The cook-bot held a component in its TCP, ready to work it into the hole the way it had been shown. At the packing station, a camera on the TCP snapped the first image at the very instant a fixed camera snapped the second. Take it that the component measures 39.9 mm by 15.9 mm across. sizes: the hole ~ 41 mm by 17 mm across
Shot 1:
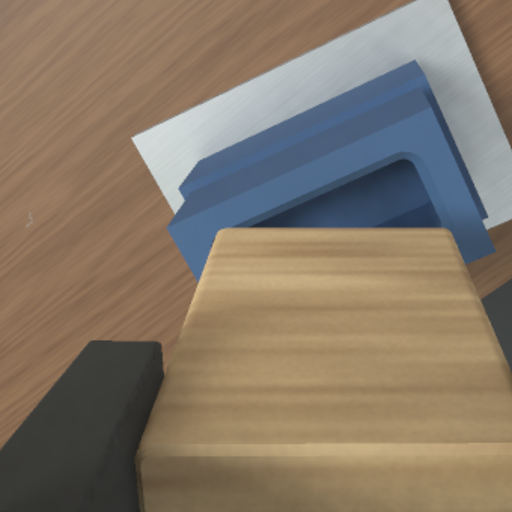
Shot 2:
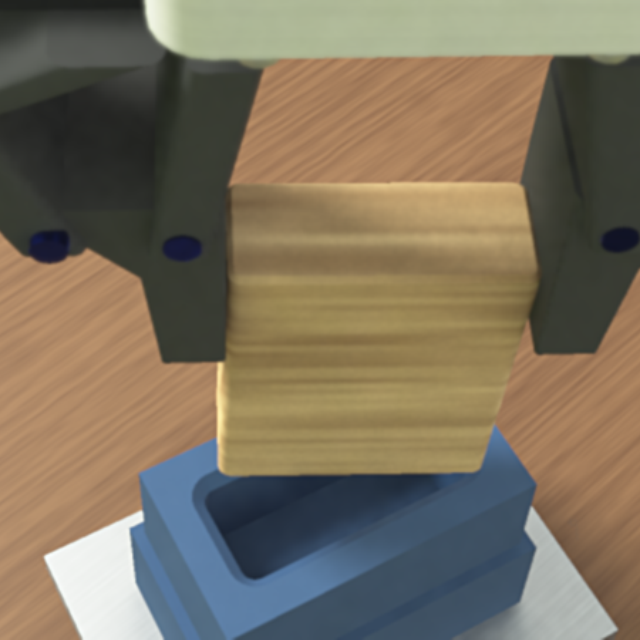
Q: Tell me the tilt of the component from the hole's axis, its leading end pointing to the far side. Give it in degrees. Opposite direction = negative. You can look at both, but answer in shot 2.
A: 1
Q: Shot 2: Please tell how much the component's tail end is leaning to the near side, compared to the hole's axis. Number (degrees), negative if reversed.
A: 1
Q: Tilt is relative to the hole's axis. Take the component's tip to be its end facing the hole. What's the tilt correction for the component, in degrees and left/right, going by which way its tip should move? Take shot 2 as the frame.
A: 2° right
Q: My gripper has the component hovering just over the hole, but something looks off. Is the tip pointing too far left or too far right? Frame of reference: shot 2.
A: Too far left.
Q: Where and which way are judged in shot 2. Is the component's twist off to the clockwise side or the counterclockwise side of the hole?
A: clockwise
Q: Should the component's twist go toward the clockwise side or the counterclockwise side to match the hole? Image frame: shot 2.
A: counterclockwise
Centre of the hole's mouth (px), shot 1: (331, 239)
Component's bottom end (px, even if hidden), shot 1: (334, 268)
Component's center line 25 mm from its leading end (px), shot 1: (336, 353)
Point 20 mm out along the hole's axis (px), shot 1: (328, 288)
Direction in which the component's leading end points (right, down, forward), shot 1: [-0.01, -0.30, 0.95]
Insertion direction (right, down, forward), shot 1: [0.03, -0.27, 0.96]
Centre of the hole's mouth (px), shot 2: (337, 478)
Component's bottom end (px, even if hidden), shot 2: (347, 429)
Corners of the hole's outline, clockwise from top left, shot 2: (199, 490), (419, 386), (474, 467), (248, 579)
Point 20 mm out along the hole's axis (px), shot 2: (343, 413)
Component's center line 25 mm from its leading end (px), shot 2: (362, 342)
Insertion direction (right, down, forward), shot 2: [-0.02, 0.65, 0.76]
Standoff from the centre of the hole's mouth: 14.2 mm
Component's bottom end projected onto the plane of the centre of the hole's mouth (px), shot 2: (343, 474)
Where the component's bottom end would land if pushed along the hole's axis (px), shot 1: (335, 236)
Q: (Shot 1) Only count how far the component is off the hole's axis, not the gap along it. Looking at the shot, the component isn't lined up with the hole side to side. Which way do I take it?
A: Left
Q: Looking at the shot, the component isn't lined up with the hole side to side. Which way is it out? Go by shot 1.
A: Right
